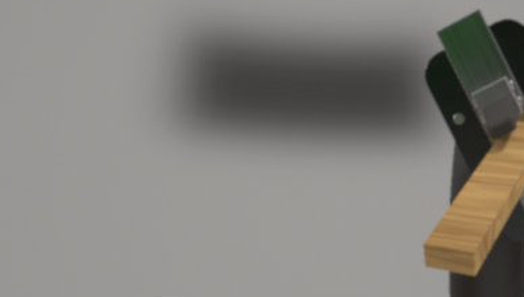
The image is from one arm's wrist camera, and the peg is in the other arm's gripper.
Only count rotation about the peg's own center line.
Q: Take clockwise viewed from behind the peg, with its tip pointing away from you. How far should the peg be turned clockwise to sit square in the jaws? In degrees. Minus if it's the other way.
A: +30
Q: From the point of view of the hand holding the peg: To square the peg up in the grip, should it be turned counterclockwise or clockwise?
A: clockwise
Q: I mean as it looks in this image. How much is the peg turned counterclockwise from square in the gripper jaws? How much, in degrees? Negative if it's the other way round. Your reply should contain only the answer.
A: -30
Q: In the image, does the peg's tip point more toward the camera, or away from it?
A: toward
